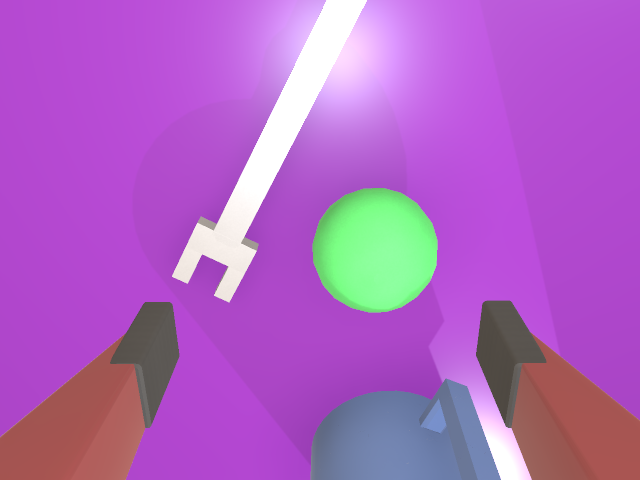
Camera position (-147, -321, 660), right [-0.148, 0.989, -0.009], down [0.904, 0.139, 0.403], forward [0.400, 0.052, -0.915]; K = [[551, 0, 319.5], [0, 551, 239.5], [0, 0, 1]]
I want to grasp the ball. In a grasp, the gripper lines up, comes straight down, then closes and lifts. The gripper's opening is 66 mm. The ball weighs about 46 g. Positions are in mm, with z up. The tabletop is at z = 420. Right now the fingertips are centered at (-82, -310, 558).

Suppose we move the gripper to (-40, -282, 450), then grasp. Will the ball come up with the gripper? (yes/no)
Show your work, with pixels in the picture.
Open fingertips: (299, 282) and (453, 282)
Their height above the table: 30 mm
Way in: clear.
The fingers overlap it by 21 mm from their tips.
Width at the pads: 48 mm
Once gripped, the pads press on it about 20° from head-on.
Weight: about 46 g
Center of mass: (374, 250), 14 mm horizontally from the middle of where it's gripped
The pads can hold that.
Answer: yes

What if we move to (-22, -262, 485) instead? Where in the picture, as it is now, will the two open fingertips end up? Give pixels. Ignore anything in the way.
(340, 372) and (510, 372)

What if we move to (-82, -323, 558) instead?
(117, 322) and (420, 321)

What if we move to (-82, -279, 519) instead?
(318, 269) and (549, 268)

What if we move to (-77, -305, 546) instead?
(208, 323) and (482, 322)
